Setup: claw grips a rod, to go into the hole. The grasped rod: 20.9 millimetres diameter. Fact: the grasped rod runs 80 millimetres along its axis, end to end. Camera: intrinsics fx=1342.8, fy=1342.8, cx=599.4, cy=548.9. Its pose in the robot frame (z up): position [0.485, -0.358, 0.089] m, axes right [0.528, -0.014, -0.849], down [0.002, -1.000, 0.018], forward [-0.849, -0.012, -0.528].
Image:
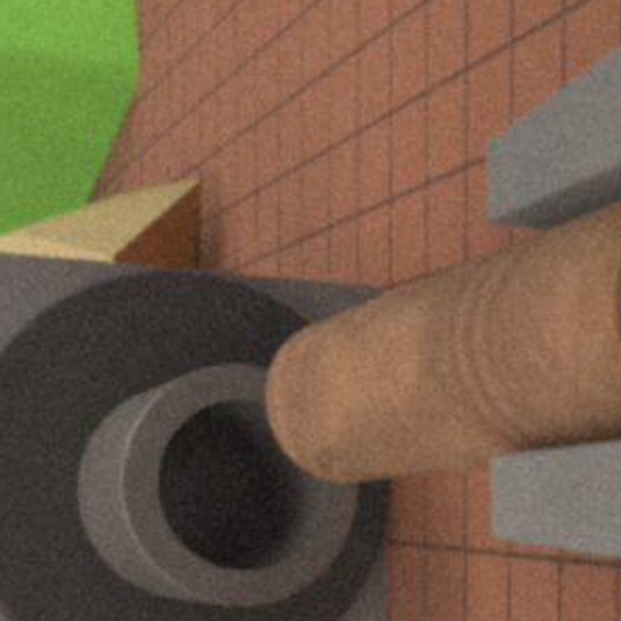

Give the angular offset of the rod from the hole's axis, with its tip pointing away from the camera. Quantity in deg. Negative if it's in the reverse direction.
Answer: 0
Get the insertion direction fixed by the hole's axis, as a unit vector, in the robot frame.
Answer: [-1.00, 0.00, 0.00]
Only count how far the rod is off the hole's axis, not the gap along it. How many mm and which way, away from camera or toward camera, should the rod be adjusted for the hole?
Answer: 6 mm toward the camera.
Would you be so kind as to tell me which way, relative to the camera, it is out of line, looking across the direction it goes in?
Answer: Away from the camera
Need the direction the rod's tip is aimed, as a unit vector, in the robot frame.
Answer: [-1.00, 0.00, 0.00]
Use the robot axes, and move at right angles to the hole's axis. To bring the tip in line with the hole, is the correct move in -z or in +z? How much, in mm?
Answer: +z, 5 mm
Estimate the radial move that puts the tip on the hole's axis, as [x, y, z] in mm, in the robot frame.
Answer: [0.0, -9.8, 4.5]
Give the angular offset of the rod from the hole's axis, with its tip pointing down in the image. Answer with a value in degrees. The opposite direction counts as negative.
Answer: 0
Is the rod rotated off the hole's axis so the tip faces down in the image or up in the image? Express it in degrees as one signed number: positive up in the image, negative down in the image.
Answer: 0
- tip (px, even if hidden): (339, 402)
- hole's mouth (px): (245, 485)
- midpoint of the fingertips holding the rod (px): (581, 346)
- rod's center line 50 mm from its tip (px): (524, 356)
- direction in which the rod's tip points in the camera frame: [-0.53, 0.00, 0.85]
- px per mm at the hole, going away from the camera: 6.8
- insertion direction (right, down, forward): [-0.53, 0.00, 0.85]
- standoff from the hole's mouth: 26 mm
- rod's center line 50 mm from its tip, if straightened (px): (524, 356)
